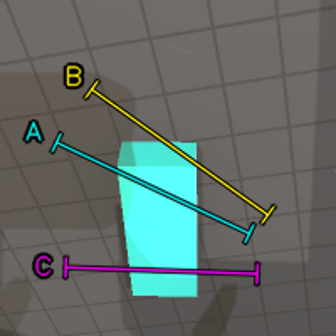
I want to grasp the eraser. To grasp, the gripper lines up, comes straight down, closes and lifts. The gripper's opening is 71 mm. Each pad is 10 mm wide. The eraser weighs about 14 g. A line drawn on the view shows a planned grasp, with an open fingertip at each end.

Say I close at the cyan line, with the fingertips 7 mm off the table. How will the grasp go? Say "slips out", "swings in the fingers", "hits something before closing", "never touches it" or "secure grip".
secure grip
